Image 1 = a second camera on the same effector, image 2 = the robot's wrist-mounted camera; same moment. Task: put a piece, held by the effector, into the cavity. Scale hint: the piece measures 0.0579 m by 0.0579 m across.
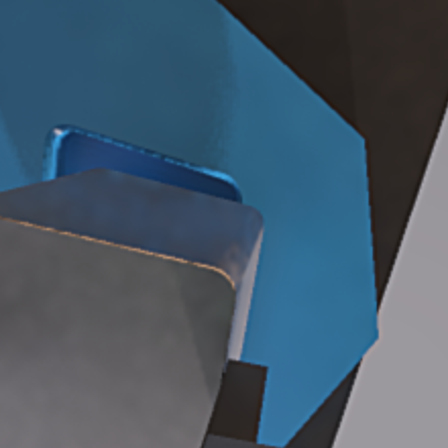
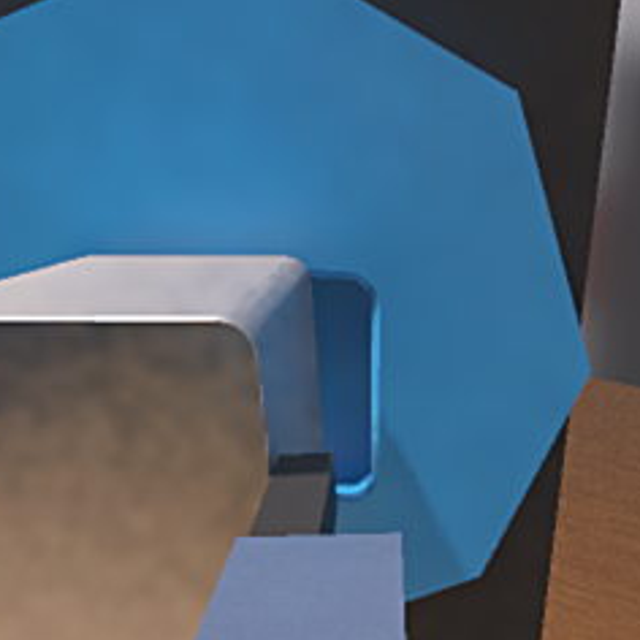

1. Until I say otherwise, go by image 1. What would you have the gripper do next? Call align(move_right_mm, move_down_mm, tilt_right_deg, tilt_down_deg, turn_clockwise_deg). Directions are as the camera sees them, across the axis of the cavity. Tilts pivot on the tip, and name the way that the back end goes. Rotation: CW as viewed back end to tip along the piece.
align(-10.8, -8.7, 0, 0, 3)
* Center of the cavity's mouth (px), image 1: (136, 245)
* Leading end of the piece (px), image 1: (169, 273)
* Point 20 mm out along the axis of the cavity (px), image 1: (119, 258)
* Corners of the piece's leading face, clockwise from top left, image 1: (86, 163), (267, 210), (238, 365), (77, 332)
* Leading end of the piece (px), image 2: (206, 375)
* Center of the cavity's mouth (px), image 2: (260, 391)
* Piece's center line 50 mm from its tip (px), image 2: (154, 433)
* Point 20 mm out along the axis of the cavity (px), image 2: (248, 412)
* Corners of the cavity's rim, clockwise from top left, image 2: (131, 268), (371, 281), (370, 496), (160, 491)
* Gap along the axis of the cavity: 4.6 mm
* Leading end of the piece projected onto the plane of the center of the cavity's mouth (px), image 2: (209, 371)
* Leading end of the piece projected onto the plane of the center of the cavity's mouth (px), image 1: (171, 270)
